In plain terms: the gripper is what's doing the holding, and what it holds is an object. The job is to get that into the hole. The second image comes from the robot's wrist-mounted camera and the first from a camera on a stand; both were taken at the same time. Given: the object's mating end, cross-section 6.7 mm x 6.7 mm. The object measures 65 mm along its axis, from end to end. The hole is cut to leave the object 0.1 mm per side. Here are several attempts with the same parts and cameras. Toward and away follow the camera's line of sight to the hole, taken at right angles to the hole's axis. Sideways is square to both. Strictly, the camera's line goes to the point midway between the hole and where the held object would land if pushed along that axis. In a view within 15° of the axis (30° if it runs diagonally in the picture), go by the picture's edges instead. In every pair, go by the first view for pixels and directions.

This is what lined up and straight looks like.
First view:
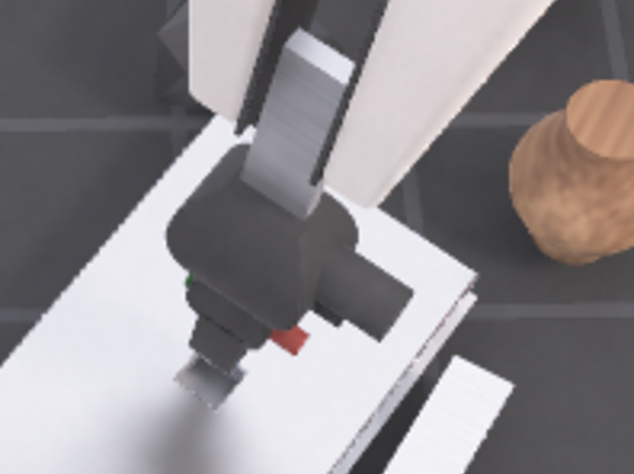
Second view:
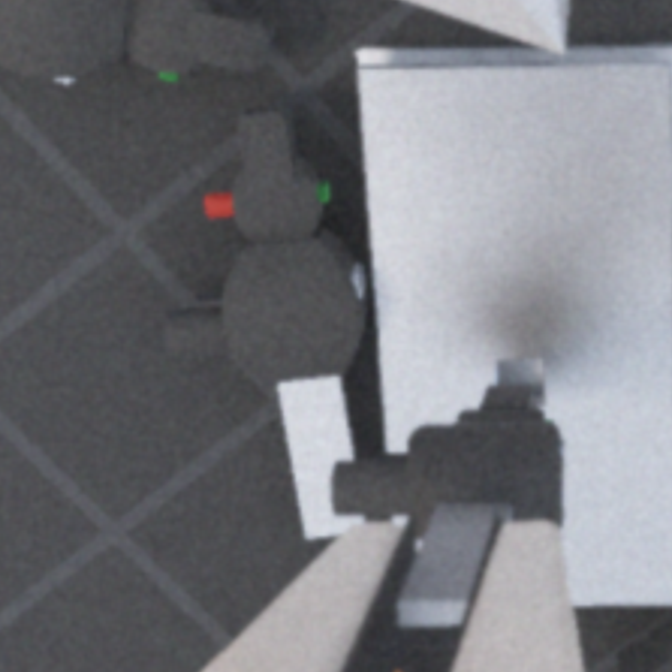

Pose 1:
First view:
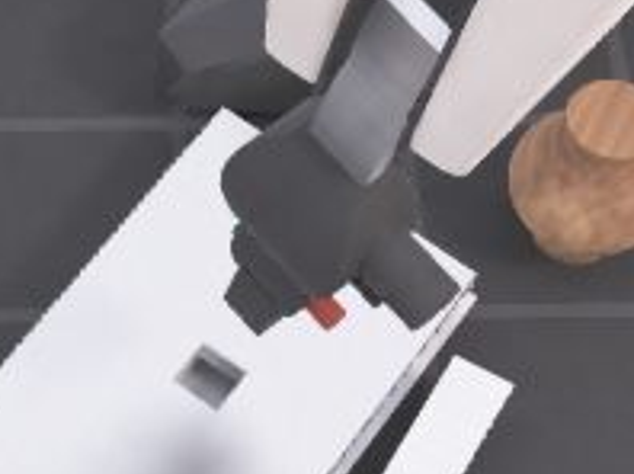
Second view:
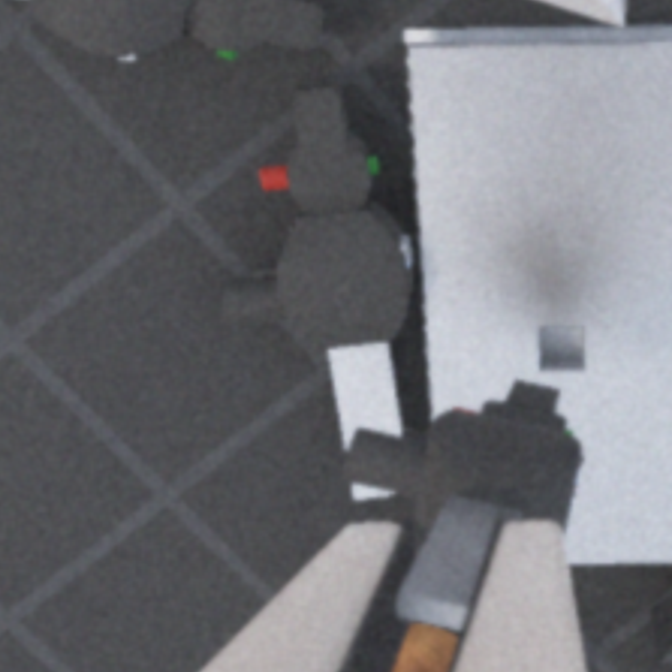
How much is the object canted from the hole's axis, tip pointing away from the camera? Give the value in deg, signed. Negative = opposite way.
1
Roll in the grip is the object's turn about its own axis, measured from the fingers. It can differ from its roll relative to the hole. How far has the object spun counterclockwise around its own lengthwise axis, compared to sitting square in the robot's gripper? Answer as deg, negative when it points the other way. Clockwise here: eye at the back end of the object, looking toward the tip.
-13
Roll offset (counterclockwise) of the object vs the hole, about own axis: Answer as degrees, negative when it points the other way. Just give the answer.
-13
